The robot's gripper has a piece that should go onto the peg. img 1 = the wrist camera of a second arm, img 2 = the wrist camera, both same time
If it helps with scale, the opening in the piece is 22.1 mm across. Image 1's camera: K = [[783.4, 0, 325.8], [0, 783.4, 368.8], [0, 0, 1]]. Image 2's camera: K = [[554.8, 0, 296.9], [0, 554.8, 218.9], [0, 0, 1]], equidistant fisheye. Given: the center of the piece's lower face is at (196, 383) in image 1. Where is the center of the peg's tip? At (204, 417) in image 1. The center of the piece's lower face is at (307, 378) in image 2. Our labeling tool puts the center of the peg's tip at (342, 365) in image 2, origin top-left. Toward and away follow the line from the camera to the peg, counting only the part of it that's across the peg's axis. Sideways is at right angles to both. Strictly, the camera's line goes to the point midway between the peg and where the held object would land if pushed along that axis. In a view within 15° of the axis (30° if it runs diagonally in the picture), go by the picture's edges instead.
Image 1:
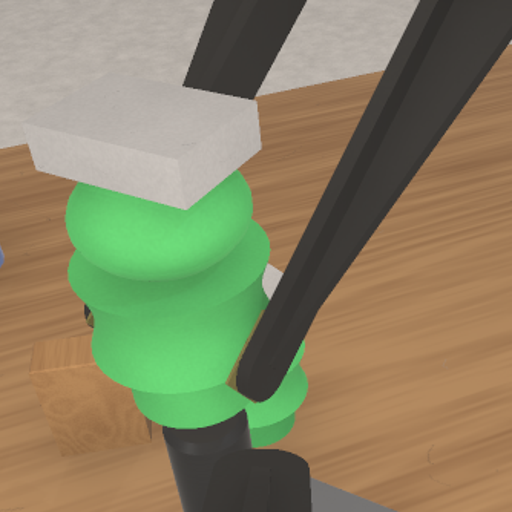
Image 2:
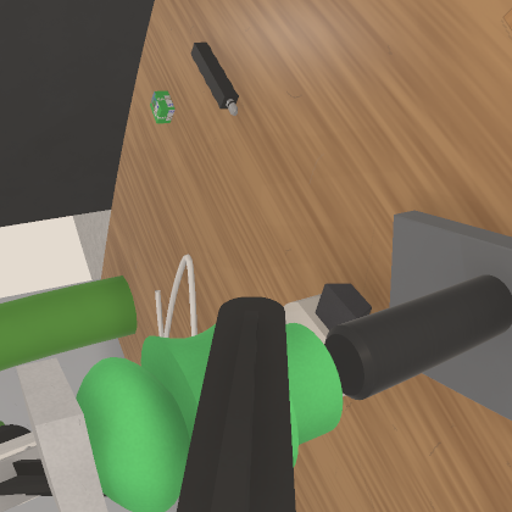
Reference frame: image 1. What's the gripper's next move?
It's lined up and straight, so guide it straight on.
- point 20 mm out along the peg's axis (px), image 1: (191, 358)
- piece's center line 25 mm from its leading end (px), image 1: (179, 302)
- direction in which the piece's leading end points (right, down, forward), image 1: [0.04, 0.74, 0.67]
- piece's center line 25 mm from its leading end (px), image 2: (221, 408)
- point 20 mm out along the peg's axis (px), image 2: (281, 387)
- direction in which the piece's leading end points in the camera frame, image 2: [0.82, -0.15, 0.55]
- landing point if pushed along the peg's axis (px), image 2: (342, 365)
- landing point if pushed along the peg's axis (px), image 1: (203, 417)
